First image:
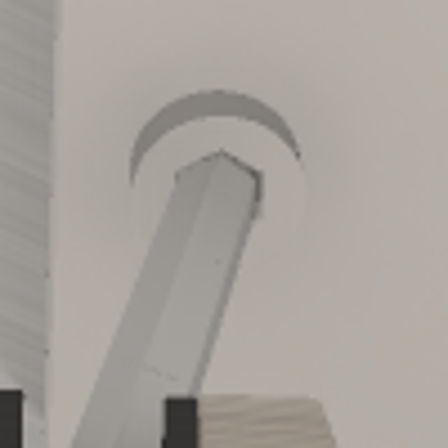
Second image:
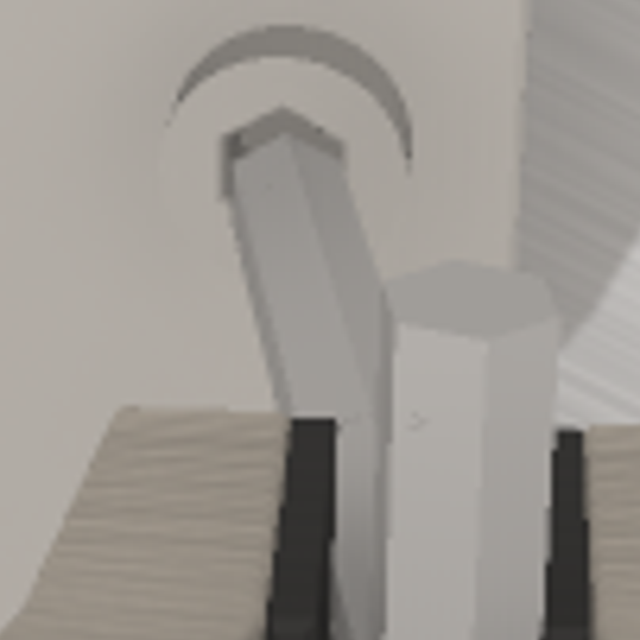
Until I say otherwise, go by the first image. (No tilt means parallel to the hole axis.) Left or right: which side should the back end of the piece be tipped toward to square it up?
Right

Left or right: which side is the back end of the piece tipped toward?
Left

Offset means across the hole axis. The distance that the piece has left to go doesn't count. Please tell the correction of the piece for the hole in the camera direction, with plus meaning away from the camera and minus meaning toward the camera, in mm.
+0.7 mm

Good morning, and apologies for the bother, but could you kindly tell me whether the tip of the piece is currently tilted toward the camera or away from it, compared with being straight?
Away
